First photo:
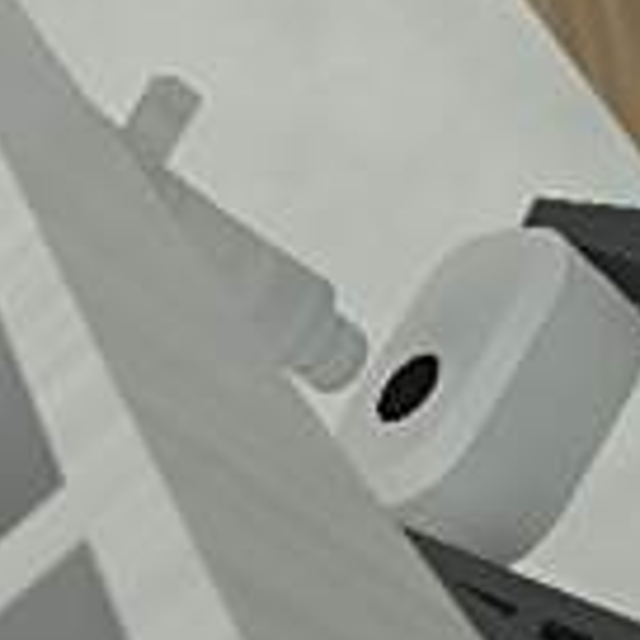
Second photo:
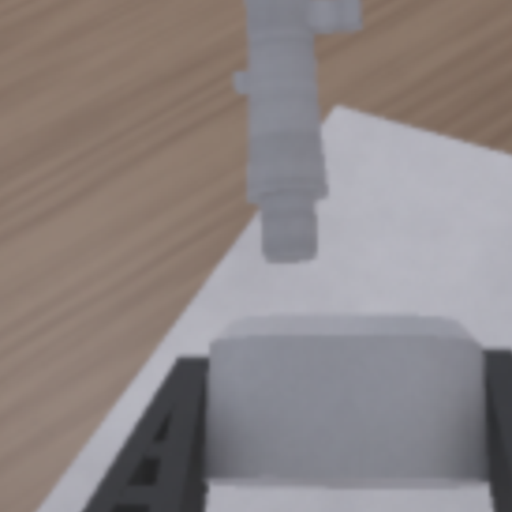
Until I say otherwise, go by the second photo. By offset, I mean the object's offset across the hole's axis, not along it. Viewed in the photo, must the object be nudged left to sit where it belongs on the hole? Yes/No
No
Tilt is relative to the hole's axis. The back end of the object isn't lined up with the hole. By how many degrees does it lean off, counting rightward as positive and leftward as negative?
-4°
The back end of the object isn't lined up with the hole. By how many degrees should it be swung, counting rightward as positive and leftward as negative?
+4°
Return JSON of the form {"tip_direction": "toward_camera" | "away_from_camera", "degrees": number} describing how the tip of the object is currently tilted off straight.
{"tip_direction": "away_from_camera", "degrees": 3}
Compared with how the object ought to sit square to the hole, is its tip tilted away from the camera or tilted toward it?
Away from the camera
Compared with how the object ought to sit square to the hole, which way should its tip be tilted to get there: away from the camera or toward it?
Toward it
